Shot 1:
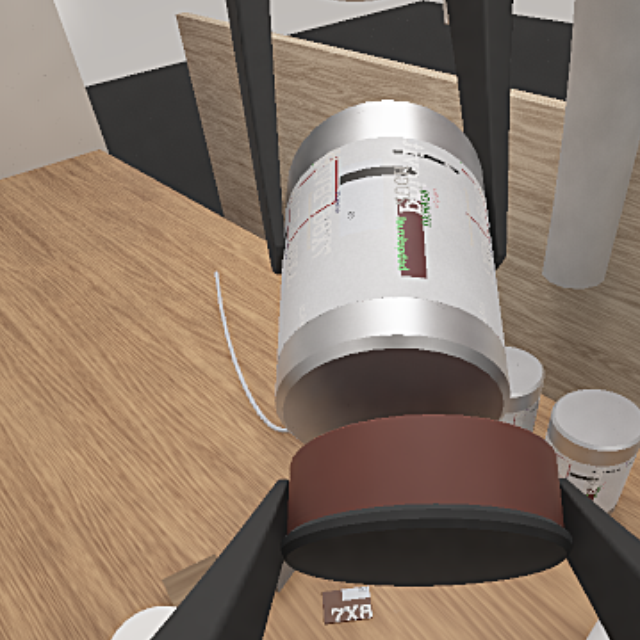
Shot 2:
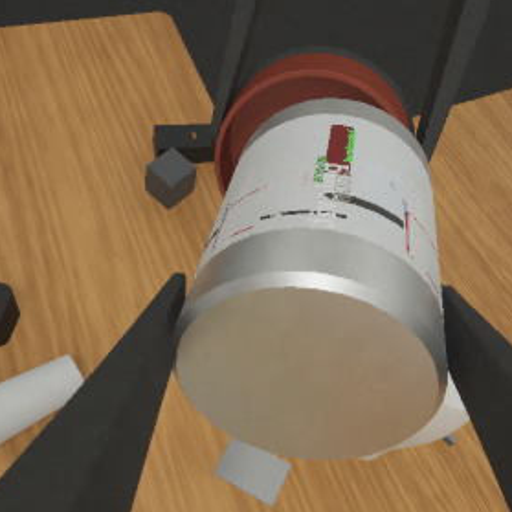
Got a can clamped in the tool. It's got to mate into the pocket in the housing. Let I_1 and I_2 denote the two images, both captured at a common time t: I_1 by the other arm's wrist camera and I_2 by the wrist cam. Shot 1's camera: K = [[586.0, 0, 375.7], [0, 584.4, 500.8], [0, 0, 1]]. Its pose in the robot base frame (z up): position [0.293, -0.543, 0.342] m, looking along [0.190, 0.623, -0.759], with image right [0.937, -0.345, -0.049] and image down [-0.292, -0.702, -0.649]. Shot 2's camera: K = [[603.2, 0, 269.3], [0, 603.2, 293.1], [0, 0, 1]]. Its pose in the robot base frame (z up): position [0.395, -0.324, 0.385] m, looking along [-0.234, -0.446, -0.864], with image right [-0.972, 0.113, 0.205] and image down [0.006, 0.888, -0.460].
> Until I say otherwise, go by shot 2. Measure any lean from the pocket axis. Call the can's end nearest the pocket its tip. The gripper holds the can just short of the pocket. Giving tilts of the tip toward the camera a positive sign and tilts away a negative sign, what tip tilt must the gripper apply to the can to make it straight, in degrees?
-5°
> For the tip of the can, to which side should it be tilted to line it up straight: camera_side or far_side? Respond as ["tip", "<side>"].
["tip", "far_side"]
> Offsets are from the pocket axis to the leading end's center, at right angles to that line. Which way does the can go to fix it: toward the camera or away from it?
Away from the camera, 2 mm.
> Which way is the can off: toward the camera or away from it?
Toward the camera, 2 mm.
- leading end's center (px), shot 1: (392, 416)
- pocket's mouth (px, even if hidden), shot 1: (421, 471)
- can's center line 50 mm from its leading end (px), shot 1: (387, 268)
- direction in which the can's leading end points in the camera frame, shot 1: [0.02, 0.92, -0.39]
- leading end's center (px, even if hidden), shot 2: (332, 187)
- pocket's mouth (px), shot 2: (311, 171)
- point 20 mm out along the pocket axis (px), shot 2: (305, 199)
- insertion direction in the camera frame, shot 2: [0.15, -0.59, 0.80]
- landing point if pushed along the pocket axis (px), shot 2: (334, 169)
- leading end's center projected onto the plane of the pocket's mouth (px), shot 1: (393, 467)
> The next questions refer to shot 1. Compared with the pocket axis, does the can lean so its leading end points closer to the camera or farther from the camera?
closer
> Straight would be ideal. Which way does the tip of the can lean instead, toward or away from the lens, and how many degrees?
Toward the lens, 5°
